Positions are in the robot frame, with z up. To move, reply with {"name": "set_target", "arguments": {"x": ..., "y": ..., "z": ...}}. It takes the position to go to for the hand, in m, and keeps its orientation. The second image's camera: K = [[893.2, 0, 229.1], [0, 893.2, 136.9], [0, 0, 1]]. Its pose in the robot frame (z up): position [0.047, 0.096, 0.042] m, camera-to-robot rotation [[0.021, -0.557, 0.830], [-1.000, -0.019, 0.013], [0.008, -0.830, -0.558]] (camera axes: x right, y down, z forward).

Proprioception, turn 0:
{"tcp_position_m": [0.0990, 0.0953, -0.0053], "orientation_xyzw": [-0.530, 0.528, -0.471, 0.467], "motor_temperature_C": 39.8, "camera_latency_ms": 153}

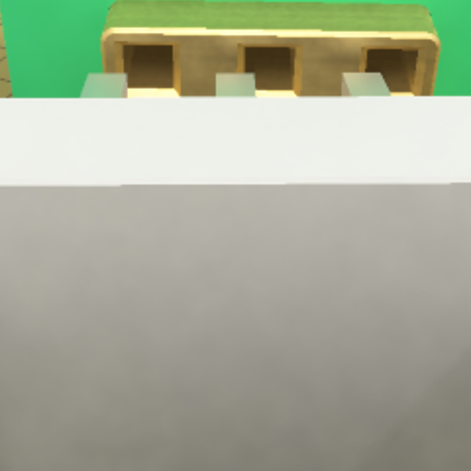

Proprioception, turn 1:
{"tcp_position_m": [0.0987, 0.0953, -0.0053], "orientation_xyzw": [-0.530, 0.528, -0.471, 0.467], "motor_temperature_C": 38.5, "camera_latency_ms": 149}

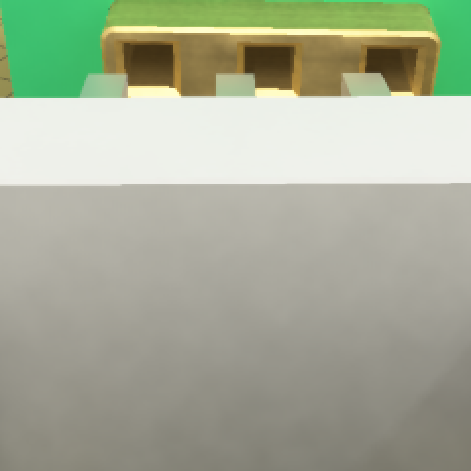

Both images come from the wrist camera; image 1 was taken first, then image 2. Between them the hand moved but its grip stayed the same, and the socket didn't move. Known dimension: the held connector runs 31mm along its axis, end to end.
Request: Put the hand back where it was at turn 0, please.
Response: {"name": "set_target", "arguments": {"x": 0.0990, "y": 0.0953, "z": -0.0053}}
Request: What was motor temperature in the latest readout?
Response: 38.5 C
